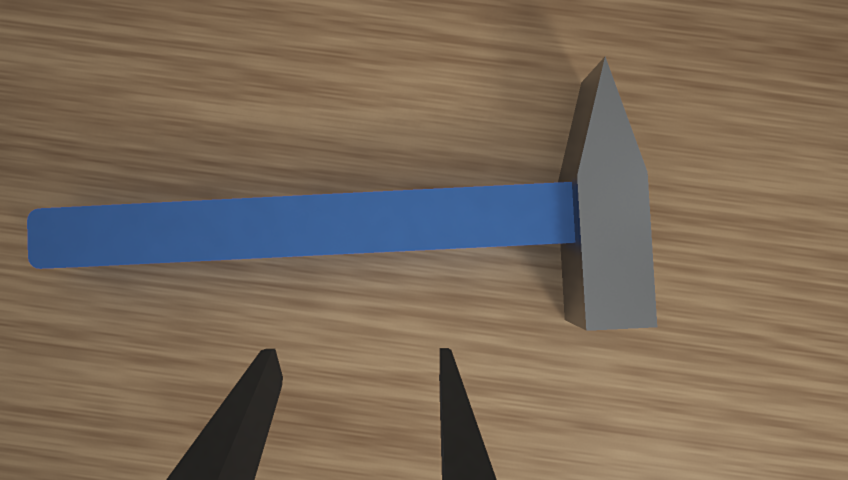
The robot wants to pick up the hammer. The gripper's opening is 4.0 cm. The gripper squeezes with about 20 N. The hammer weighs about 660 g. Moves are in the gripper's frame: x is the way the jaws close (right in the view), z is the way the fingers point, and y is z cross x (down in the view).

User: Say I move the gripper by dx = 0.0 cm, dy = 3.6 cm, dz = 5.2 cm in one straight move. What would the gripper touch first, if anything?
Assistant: Nothing

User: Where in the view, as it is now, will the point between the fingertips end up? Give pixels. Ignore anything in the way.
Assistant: (383, 323)
